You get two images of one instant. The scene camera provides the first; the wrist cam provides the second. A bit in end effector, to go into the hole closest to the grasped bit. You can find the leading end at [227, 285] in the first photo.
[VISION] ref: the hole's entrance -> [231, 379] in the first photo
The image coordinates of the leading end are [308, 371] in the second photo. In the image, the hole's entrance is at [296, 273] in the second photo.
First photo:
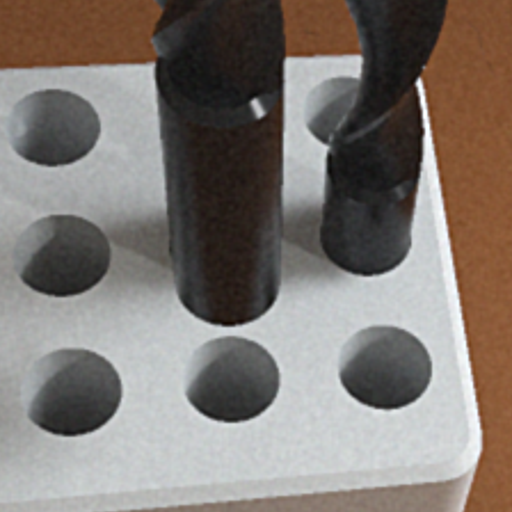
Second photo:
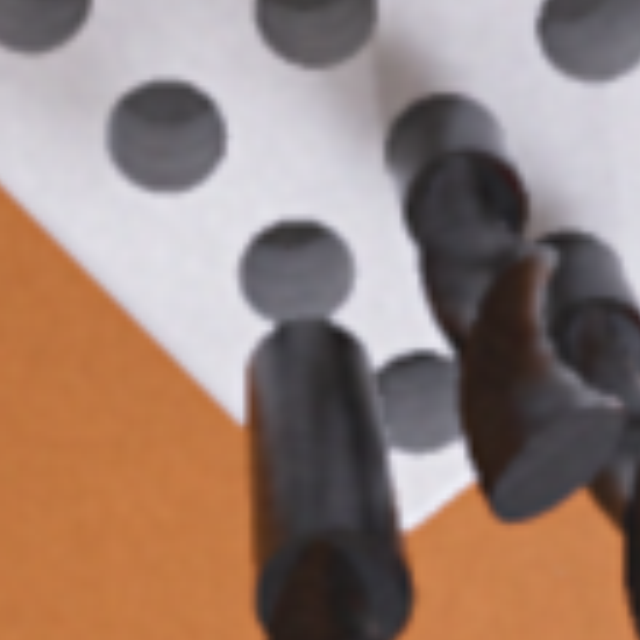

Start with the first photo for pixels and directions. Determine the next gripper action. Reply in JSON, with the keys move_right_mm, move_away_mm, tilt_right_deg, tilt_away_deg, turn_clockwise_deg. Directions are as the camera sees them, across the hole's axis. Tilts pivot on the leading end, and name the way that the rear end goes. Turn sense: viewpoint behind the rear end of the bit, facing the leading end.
{"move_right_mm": 0.1, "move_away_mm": 0.0, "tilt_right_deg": 0, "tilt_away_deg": 0, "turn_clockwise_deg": 0}
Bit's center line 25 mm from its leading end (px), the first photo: [223, 171]
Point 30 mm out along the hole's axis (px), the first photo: [227, 266]
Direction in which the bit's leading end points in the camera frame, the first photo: [-0.15, 0.38, 0.91]
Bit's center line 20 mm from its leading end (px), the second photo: [319, 467]
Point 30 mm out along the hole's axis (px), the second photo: [311, 391]
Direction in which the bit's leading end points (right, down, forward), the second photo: [-0.04, -0.33, 0.94]
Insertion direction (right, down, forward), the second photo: [-0.04, -0.33, 0.94]
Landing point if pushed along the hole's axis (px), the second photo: [296, 273]
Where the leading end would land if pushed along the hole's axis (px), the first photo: [230, 379]
